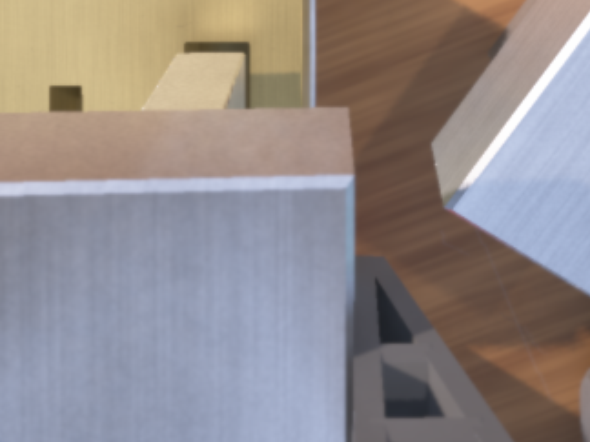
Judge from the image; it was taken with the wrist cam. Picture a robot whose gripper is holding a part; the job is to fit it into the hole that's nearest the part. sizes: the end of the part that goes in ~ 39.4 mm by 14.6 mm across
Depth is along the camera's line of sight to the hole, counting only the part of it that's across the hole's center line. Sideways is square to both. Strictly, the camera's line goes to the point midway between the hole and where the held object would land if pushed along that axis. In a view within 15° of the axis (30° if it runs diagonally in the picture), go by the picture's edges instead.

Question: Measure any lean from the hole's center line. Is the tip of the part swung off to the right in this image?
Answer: No.
